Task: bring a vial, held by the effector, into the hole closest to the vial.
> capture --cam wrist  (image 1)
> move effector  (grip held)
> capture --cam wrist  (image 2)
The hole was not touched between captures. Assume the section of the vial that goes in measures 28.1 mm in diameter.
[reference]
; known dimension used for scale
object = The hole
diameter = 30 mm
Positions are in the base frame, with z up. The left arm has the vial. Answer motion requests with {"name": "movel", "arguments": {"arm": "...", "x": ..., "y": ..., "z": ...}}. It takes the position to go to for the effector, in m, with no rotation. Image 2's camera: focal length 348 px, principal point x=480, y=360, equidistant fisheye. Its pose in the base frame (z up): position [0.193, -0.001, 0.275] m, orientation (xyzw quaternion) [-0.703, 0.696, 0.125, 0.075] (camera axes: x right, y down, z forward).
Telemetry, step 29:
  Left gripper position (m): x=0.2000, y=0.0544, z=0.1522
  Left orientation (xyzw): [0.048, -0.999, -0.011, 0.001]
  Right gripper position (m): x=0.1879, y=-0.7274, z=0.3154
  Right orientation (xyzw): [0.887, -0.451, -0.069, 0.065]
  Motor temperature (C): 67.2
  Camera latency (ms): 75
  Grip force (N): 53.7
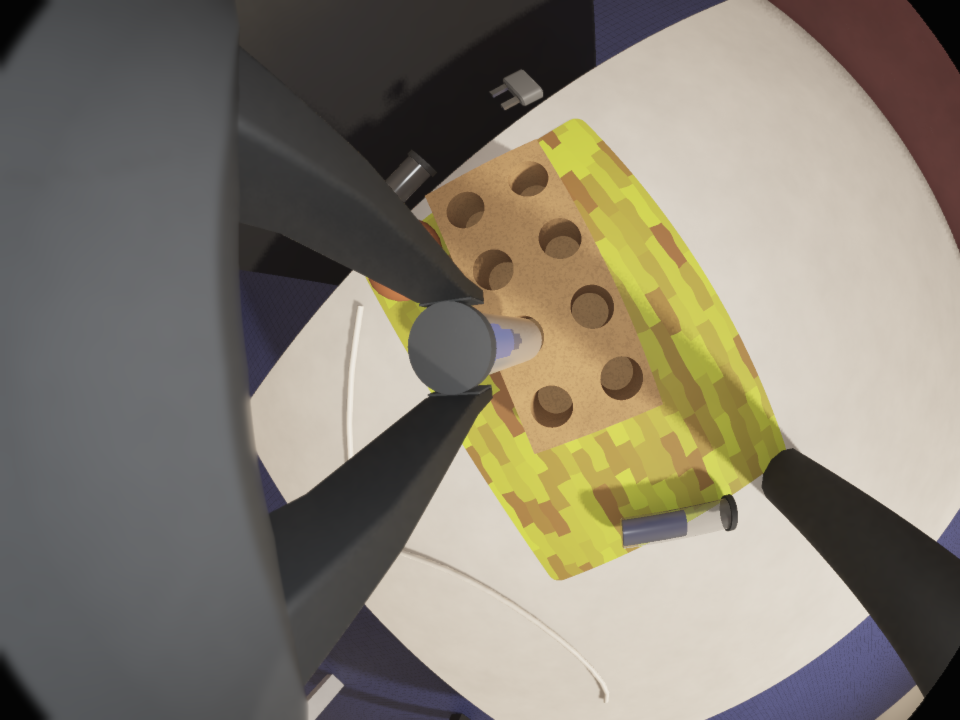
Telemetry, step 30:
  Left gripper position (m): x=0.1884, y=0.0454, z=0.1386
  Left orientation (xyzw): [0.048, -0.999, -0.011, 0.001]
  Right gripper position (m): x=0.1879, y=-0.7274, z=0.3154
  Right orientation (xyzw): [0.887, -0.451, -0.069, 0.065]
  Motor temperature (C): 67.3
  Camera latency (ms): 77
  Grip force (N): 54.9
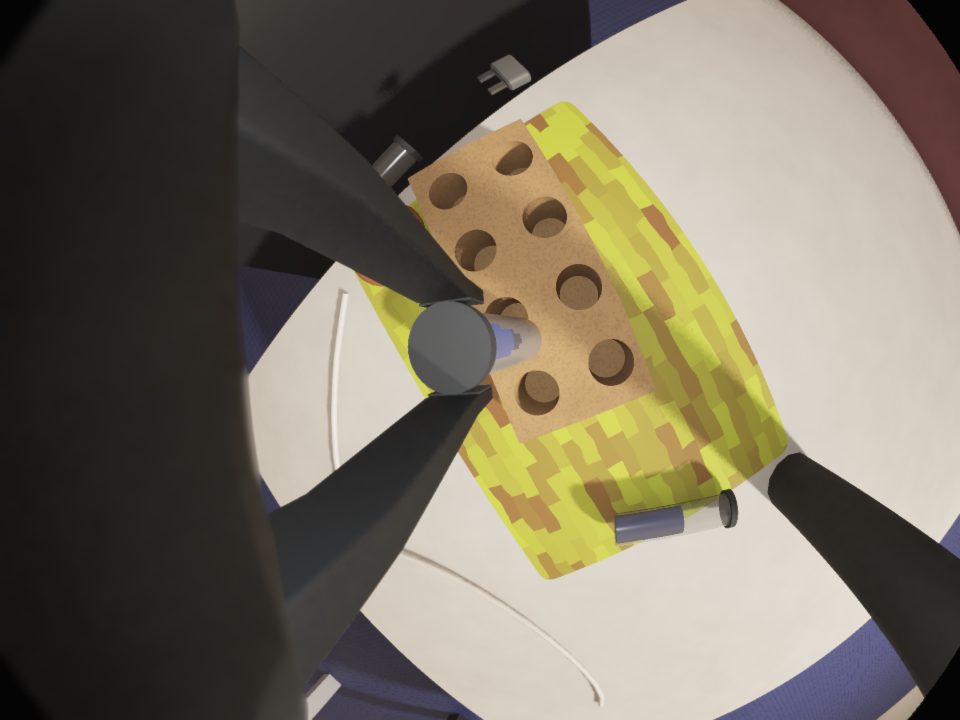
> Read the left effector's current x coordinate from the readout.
0.1884 m
